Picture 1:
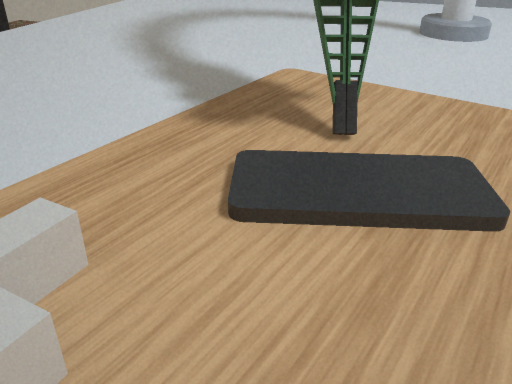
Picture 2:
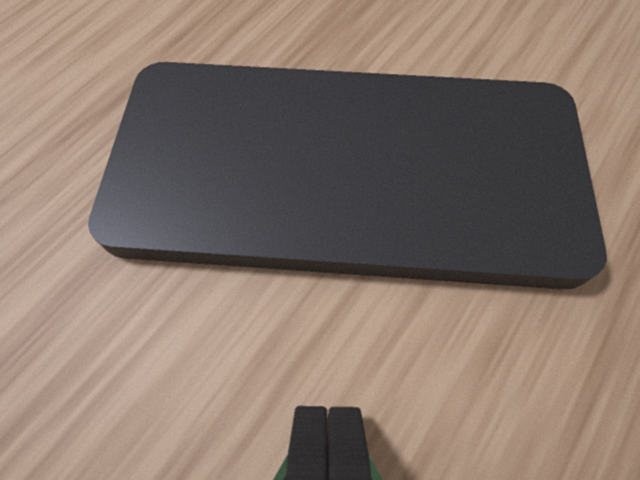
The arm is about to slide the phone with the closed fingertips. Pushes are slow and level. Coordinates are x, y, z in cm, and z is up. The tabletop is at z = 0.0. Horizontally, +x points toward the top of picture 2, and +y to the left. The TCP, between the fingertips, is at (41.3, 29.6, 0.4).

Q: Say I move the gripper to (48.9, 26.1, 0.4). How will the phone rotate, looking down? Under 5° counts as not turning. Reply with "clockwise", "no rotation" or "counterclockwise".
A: counterclockwise

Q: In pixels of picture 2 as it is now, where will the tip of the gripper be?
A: (439, 157)
